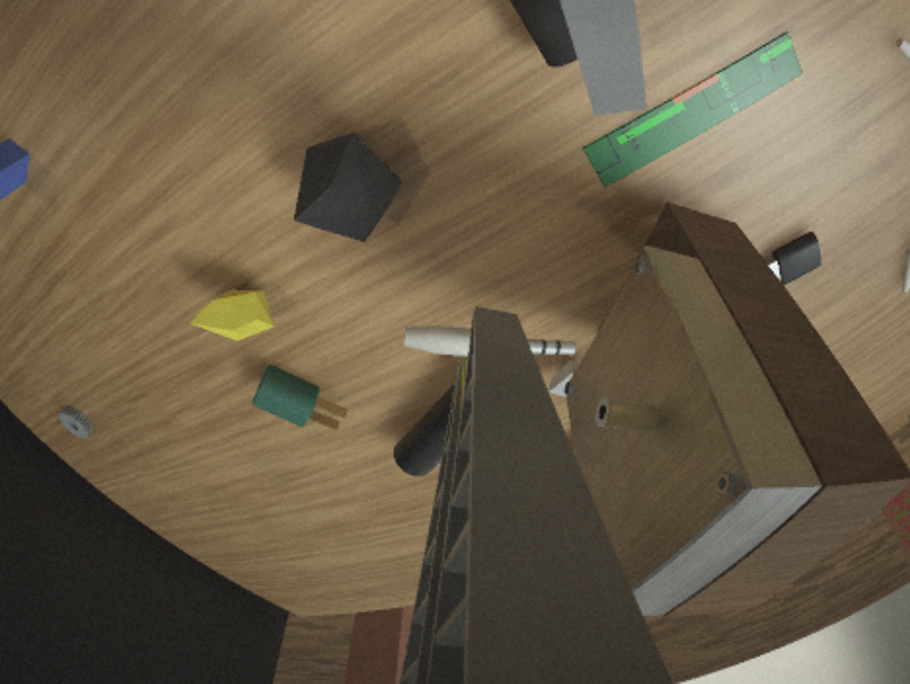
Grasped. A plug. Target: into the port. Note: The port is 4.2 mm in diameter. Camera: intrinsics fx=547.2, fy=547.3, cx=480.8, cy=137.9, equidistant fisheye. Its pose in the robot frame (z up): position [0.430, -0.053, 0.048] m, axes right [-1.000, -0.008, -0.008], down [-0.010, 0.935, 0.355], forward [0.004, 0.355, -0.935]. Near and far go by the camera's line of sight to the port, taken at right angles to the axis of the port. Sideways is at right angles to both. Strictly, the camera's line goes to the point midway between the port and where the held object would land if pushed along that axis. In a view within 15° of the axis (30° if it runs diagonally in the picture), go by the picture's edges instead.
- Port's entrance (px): (602, 412)
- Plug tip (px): (575, 348)
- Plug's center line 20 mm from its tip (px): (493, 344)
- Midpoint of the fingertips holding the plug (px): (488, 333)
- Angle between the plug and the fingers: 85.4 deg
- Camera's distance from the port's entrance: 15.4 cm
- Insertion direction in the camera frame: [0.95, 0.29, 0.10]
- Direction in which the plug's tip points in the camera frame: [0.98, 0.13, 0.14]
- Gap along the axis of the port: 17.1 mm
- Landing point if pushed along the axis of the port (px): (636, 360)
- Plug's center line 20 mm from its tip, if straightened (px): (496, 330)
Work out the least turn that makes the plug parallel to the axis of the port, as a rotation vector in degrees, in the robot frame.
[2, 5, -8]
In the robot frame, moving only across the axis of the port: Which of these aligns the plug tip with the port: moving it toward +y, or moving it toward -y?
+y
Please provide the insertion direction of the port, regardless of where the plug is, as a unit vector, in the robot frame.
[-0.95, 0.30, 0.00]
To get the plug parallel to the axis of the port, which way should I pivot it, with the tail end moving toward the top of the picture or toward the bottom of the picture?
Up
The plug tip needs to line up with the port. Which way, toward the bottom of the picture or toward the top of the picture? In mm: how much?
15.1 mm down
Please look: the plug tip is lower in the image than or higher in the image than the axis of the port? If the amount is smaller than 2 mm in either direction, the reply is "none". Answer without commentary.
Higher
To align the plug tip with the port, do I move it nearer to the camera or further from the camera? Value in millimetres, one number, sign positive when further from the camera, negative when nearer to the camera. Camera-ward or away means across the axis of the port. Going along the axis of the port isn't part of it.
13.4
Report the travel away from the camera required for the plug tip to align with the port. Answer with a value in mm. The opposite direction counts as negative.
13.4
